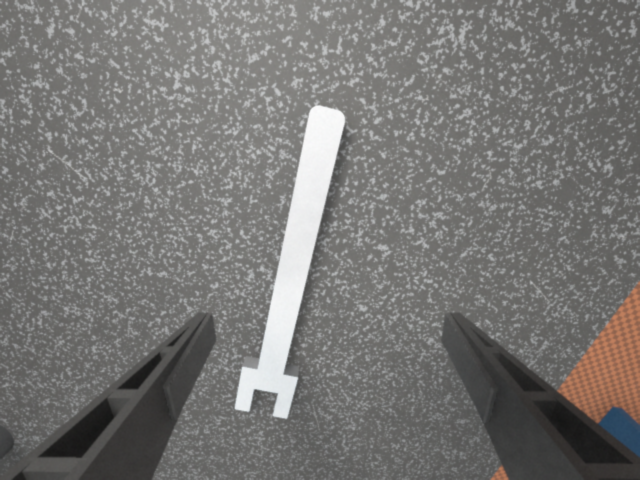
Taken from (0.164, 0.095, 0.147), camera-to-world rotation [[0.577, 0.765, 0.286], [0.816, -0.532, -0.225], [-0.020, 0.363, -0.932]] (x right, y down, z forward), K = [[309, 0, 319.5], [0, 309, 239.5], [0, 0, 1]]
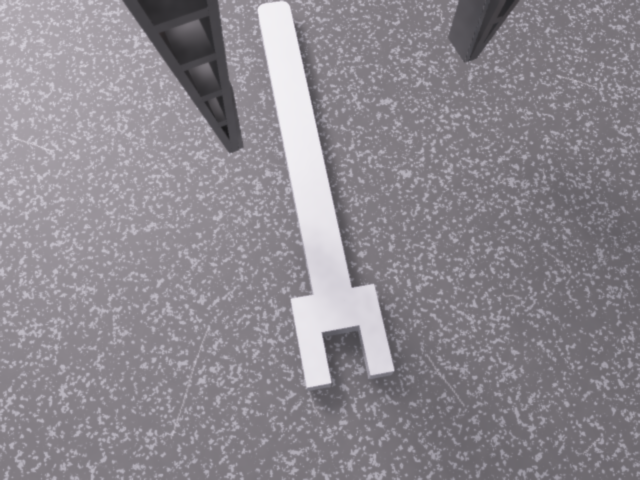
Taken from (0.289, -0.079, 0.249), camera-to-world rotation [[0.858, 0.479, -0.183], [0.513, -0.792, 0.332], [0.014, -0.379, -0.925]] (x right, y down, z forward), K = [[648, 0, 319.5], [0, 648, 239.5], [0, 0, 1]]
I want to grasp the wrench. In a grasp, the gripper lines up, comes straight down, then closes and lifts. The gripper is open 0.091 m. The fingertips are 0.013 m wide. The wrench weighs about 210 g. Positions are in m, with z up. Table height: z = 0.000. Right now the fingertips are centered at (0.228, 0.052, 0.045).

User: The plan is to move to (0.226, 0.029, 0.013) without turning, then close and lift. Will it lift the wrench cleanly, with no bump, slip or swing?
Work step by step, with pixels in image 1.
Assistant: Open fingertips: (201, 307) and (379, 307)
Their height above the table: 0.013 m
Way in: clear.
Between the pads: nothing. They close 0.005 m short of it.
Answer: No

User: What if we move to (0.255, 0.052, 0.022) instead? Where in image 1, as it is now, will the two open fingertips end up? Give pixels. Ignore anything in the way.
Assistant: (267, 334) and (451, 335)

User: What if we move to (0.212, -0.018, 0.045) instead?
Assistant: (74, 376) and (280, 377)

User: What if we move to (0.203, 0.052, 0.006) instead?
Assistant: (207, 243) and (391, 242)

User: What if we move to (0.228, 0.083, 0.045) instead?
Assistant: (275, 288) and (517, 287)
